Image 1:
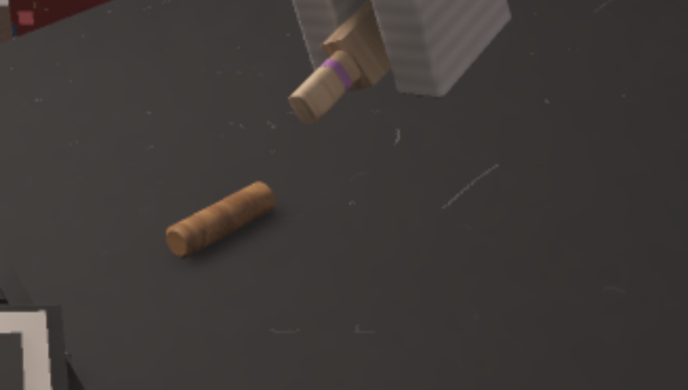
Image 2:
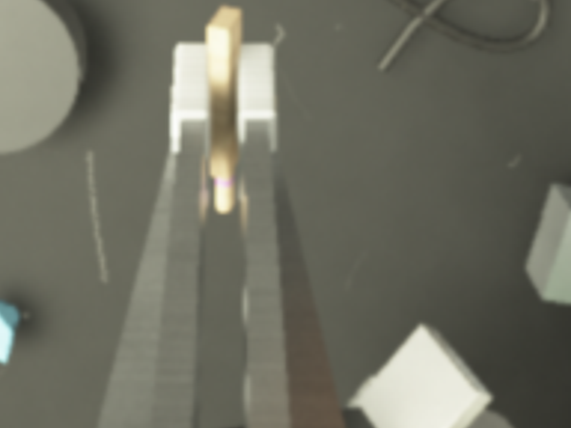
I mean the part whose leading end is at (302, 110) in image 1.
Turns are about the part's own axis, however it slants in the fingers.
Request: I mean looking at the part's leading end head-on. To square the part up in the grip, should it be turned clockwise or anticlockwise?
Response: clockwise
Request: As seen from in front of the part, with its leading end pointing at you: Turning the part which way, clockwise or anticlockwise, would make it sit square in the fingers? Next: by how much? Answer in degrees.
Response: clockwise, 19.7°
